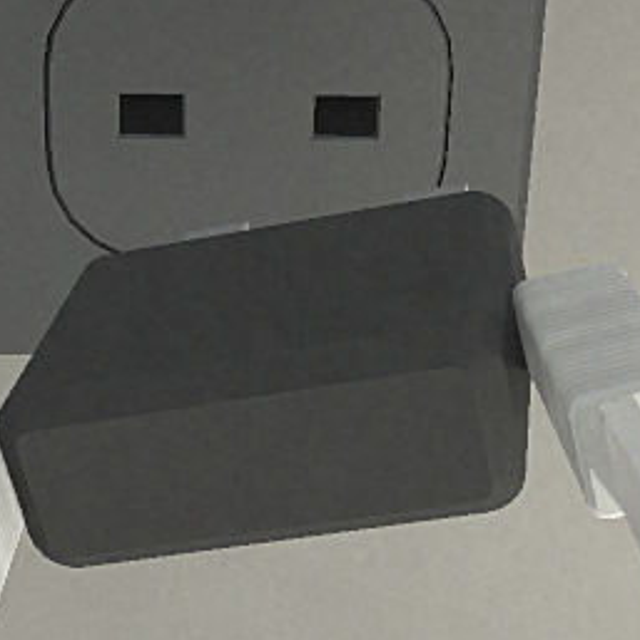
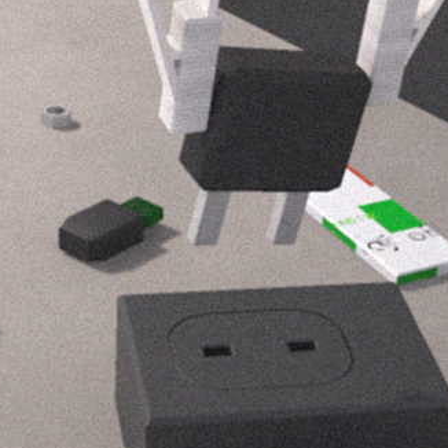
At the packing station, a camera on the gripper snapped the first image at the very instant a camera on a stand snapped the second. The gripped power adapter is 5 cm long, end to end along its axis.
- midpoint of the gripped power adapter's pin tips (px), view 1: (329, 224)
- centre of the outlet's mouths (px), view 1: (248, 116)
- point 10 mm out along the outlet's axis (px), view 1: (252, 148)
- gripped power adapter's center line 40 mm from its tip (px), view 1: (269, 408)
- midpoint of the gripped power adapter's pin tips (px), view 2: (240, 242)
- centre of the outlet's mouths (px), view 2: (260, 348)
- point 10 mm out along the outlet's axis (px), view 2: (262, 314)
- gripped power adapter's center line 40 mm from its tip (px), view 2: (282, 96)
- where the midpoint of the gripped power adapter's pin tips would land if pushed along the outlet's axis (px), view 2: (234, 349)
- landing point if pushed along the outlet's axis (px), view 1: (307, 116)

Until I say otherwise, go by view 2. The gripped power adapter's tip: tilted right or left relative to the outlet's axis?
left

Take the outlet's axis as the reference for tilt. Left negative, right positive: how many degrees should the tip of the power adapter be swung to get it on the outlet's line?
11.3°

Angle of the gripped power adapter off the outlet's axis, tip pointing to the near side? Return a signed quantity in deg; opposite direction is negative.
+1.4

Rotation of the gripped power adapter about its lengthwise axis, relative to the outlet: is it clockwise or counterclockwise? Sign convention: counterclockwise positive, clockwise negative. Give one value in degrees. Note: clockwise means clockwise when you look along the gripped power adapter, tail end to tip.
+15.4

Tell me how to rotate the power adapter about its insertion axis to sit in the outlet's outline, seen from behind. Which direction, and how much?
Clockwise, 15.4 degrees

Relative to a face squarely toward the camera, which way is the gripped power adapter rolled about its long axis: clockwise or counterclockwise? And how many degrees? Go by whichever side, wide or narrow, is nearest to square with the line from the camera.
counterclockwise, 33.1°

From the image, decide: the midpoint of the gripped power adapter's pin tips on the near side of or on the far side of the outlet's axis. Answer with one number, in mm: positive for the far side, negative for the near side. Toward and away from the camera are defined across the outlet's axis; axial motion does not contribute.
-2

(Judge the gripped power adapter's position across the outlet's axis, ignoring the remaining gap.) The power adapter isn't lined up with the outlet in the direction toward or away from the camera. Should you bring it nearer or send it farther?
Farther

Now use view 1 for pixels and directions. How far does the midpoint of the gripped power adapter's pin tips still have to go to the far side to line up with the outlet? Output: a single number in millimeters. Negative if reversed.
-1

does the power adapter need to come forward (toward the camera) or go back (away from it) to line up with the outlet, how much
forward, 1 mm
